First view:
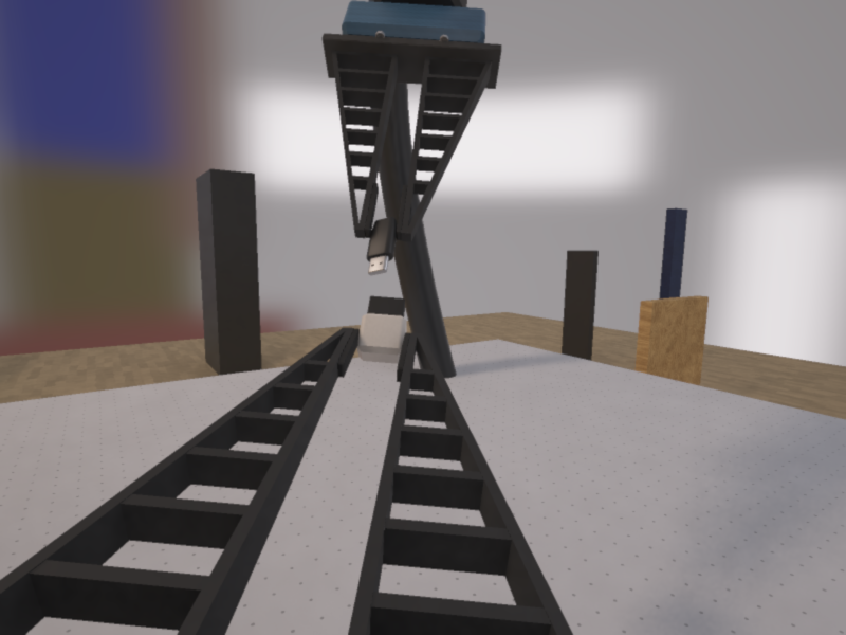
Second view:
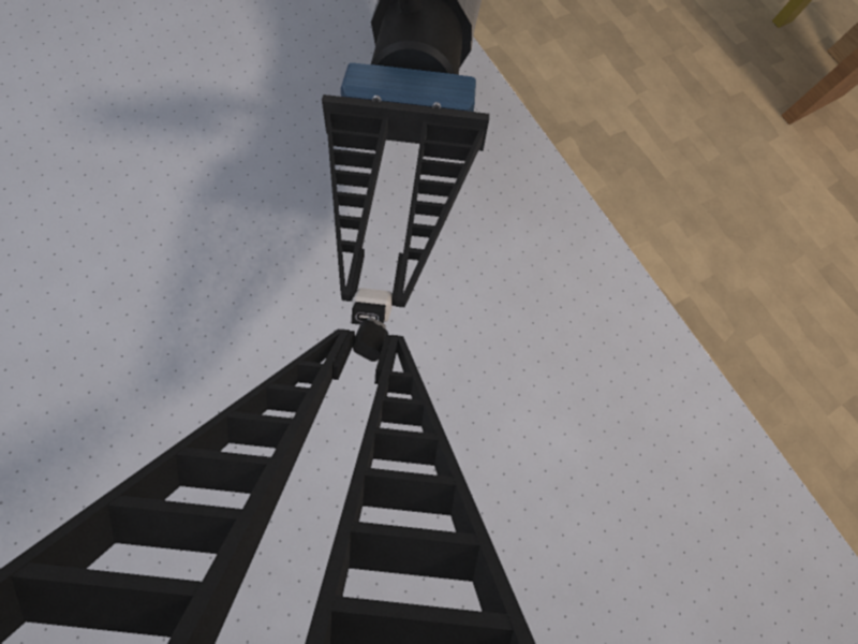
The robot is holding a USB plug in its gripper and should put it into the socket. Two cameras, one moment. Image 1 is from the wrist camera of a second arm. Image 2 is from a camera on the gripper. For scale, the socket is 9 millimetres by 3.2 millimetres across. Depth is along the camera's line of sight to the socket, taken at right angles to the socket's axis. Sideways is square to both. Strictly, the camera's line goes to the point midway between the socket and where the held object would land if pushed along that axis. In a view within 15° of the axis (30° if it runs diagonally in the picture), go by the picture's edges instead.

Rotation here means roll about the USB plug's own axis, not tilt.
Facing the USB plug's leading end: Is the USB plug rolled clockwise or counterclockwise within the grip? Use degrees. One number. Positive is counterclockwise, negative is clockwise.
25
